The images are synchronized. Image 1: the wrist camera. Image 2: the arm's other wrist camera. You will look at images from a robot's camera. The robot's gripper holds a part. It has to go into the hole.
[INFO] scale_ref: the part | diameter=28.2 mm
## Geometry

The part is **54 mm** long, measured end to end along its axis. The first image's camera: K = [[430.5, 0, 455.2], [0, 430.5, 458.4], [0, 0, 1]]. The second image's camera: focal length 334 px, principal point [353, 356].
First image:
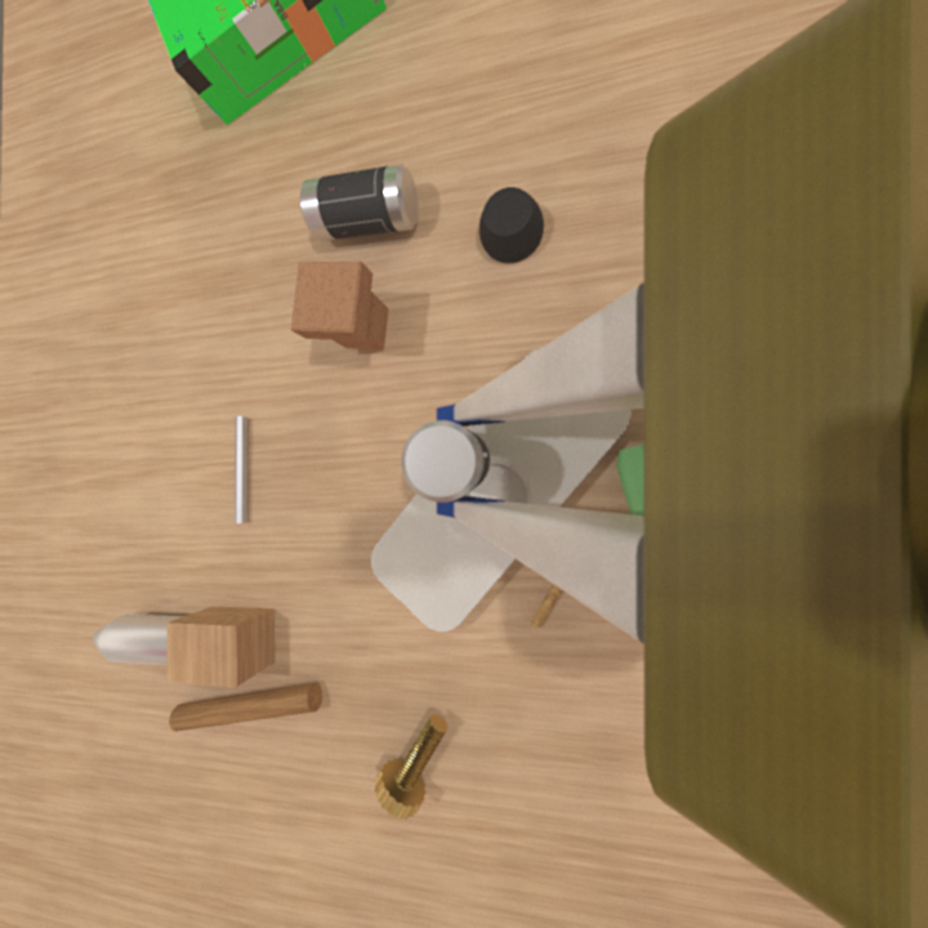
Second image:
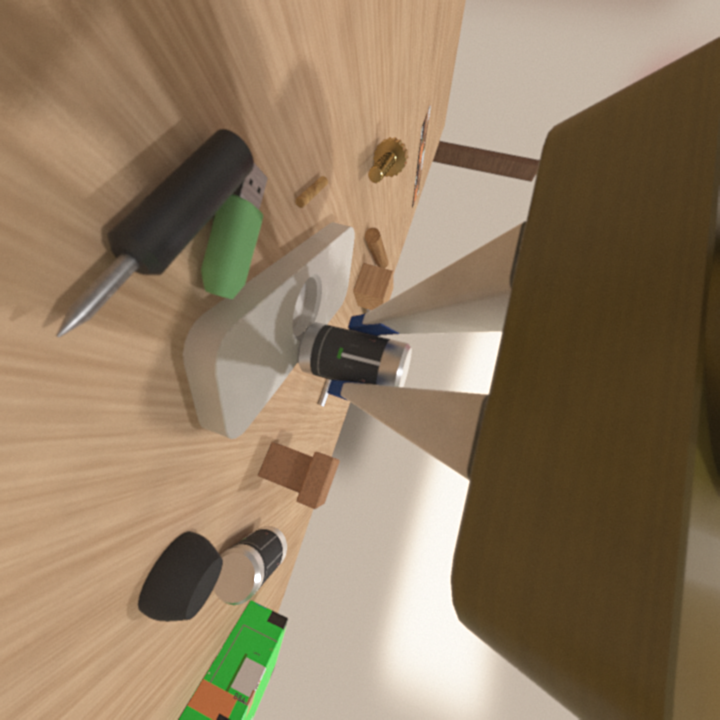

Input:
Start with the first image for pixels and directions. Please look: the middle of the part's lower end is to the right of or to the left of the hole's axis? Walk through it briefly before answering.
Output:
Leading end at [460, 460], hole at [493, 496]
Gap along the axis ≈ 2.5 mm
Pushed straight in, it lands at [462, 460]
Its miss has a component of 31.0 px to the left
Scale that way ≈ 2.12 px/mm
Offset = 31.0 / 2.12 = 14.6 mm
So: left
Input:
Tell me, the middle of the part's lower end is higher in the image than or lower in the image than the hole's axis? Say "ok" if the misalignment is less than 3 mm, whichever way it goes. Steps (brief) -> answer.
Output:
Leading end at [460, 460], hole at [493, 496]
Gap along the axis ≈ 2.5 mm
Pushed straight in, it lands at [462, 460]
Its miss has a component of 35.9 px toward the top of the picture
Scale that way ≈ 2.16 px/mm
Offset = 35.9 / 2.16 = 16.6 mm
So: higher
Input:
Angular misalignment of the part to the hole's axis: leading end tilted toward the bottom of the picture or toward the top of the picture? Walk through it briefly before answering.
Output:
Leading end at [460, 460]
50 mm back along its center line: [441, 461]
If it were straight, that would be at [428, 455]
The difference has a component of 6.4 px toward the bottom of the picture
At about 2.86 px/mm, that's 6.4 / 2.86 = 2.2 mm
Its rear end leans asin(2.2 / 50) = 3° that way, so its leading end points toward the top of the picture
So: up
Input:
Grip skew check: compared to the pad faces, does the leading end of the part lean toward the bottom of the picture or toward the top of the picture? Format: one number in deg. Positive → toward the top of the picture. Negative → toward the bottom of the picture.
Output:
0
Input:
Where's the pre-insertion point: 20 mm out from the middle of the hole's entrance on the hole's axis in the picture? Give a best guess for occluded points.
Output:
[485, 498]
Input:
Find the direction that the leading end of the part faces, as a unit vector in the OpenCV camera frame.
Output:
[0.14, 0.00, 0.99]
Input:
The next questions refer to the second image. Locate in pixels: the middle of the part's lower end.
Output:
[308, 346]
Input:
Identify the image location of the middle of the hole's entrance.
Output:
[308, 308]
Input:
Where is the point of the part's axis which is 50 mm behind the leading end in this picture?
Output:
[397, 369]
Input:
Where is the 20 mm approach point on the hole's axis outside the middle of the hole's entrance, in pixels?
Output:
[344, 319]
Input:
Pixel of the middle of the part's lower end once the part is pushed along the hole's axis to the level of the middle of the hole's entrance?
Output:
[303, 345]
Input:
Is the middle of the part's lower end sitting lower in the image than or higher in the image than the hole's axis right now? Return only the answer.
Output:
lower
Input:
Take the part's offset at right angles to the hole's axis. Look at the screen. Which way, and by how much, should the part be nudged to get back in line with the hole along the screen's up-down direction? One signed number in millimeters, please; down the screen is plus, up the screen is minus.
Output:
-19.5 mm
